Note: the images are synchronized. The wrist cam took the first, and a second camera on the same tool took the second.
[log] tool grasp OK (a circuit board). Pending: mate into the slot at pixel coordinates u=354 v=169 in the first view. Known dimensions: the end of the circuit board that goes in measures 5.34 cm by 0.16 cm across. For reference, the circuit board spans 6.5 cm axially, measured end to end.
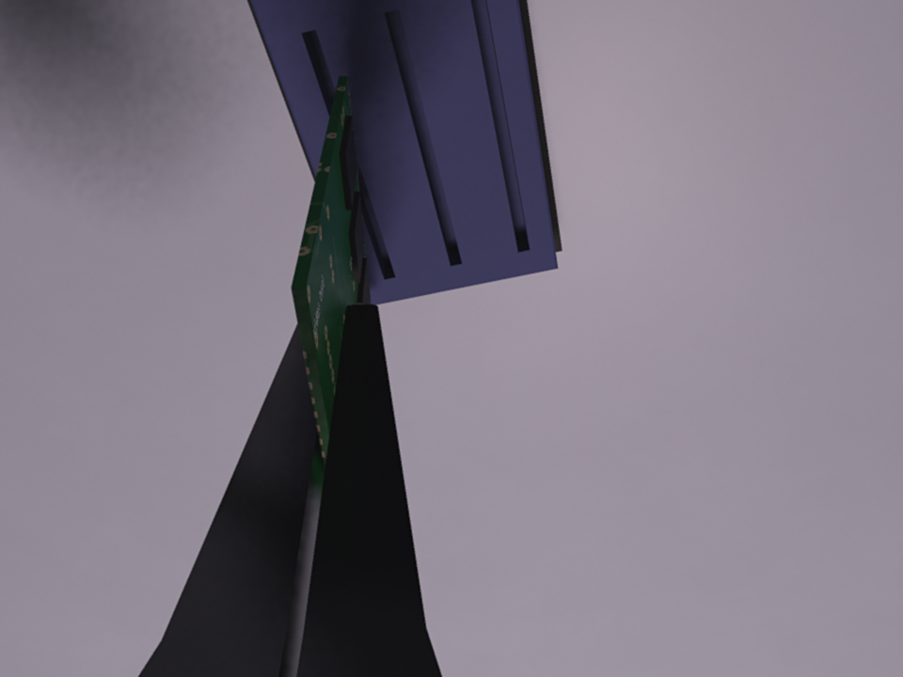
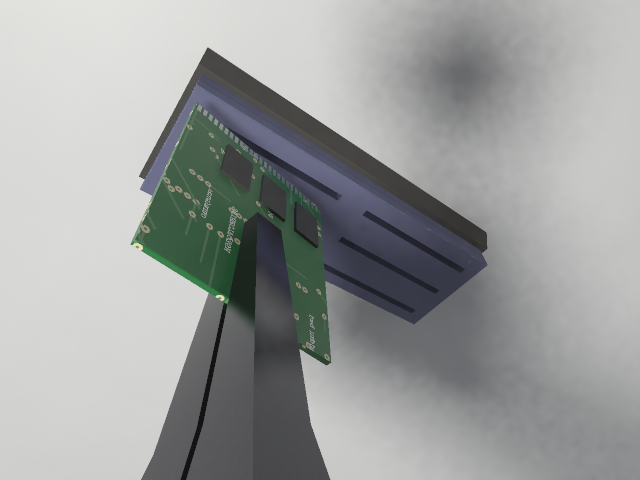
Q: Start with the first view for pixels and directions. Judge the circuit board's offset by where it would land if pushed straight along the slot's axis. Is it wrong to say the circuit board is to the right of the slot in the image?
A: No
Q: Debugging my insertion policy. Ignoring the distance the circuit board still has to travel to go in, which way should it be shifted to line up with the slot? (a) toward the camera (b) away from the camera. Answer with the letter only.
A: a
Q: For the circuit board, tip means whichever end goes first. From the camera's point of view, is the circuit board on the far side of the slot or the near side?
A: The far side
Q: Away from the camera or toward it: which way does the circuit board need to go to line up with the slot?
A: toward
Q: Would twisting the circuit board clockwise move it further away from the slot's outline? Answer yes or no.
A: Yes
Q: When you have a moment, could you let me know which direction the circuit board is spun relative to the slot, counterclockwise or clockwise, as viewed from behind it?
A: Clockwise
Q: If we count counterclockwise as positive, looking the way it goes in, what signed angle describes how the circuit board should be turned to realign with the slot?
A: 12°
